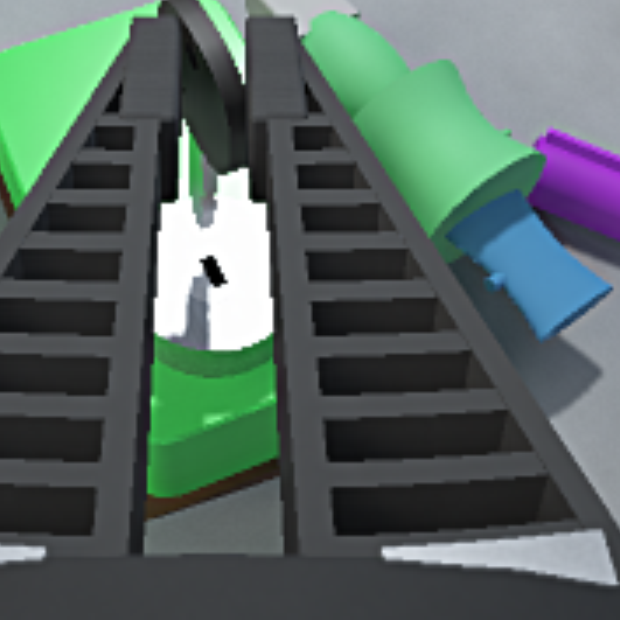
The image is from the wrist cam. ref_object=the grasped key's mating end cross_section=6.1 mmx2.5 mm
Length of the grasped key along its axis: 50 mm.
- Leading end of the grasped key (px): (205, 223)
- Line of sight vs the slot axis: 29°
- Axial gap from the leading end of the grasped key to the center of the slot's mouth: 8.3 mm
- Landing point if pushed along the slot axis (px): (205, 248)
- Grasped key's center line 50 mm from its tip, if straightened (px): (203, 28)
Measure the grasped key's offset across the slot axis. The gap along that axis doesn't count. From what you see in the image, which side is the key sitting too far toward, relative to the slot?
The left
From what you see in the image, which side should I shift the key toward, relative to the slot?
The right
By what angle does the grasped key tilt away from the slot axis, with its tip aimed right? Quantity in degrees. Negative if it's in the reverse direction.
0
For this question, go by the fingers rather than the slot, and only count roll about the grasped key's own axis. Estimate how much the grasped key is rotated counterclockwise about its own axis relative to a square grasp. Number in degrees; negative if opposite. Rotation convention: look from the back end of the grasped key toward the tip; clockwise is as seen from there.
25
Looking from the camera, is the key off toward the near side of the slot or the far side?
Far side
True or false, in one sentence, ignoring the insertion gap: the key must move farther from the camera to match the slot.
False, it must not move farther from the camera.
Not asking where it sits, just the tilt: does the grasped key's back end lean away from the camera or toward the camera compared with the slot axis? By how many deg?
0°
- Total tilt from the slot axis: 0°
